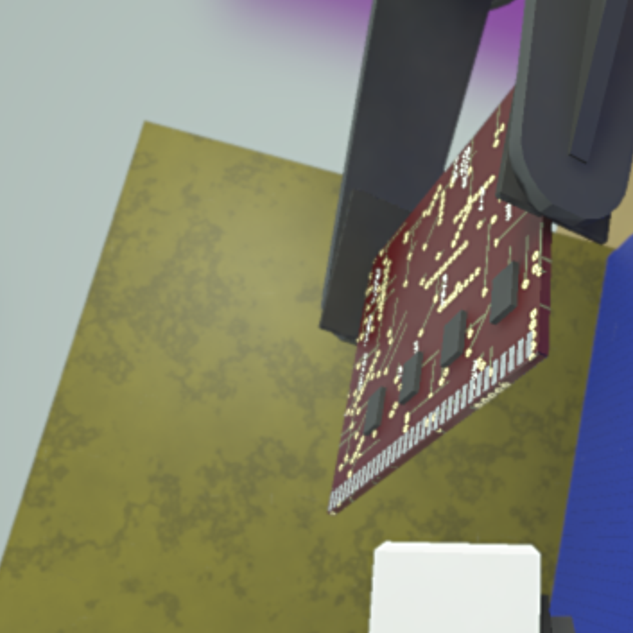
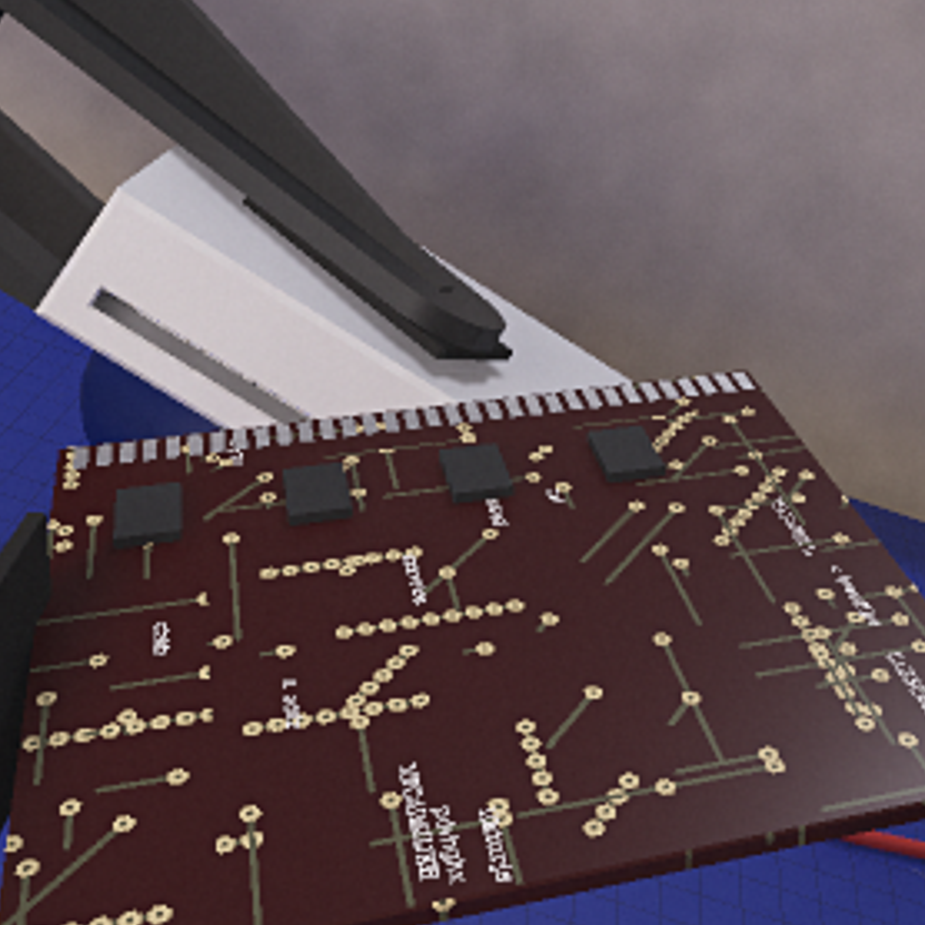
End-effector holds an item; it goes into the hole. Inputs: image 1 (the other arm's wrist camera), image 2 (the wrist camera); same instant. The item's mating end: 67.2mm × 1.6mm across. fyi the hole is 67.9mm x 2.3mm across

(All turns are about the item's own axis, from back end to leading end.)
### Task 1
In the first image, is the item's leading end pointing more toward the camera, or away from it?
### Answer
Toward
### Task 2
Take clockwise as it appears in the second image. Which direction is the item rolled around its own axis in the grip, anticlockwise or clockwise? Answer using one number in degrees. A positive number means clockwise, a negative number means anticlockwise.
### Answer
0
